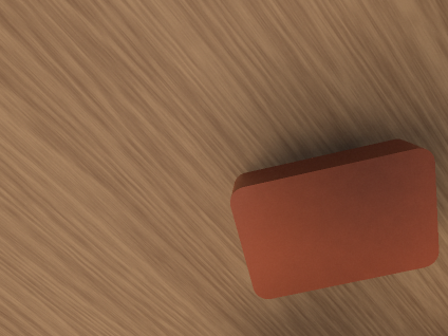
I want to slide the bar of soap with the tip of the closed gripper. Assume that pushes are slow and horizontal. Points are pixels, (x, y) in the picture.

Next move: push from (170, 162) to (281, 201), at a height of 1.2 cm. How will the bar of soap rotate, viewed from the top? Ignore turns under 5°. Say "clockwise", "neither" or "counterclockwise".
neither
